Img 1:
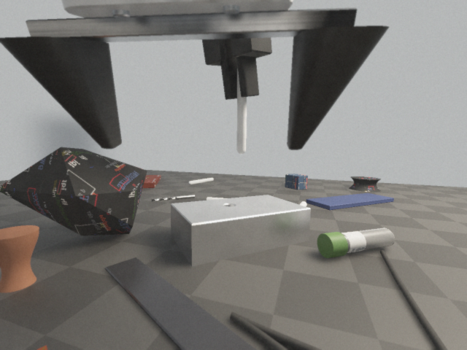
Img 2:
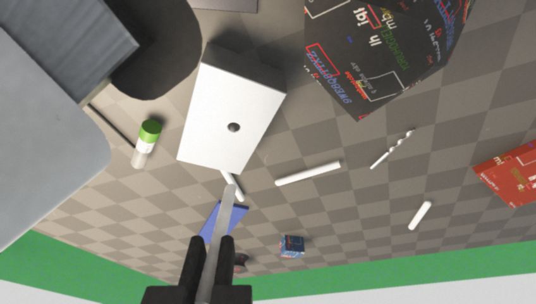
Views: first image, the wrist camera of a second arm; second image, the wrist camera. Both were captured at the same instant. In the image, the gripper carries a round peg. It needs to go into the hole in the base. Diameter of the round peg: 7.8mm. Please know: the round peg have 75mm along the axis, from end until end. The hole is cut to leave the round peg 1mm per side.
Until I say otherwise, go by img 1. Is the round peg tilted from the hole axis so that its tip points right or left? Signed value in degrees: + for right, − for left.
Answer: 1
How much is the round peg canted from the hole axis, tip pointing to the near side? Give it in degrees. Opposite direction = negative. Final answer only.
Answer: -9
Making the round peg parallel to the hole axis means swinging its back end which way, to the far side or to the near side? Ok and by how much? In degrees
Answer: 9° to the far side
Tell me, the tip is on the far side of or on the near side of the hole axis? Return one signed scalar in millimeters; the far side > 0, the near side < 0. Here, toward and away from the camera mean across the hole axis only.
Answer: 12.0
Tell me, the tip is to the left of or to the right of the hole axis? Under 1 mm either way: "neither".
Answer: right
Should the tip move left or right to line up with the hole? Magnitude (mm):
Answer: 9.1 mm left
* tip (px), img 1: (241, 153)
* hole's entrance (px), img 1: (229, 204)
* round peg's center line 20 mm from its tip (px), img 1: (241, 130)
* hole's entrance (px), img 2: (233, 127)
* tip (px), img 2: (231, 184)
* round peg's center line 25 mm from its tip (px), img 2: (224, 215)
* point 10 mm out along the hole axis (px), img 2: (232, 136)
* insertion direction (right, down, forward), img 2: [-0.01, -0.74, 0.67]
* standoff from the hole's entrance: 42.2 mm
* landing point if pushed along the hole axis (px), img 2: (236, 141)
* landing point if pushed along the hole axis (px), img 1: (240, 201)
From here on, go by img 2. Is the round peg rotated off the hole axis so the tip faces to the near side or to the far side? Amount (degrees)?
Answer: 7° to the far side
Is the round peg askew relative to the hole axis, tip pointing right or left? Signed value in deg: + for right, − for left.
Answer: 6
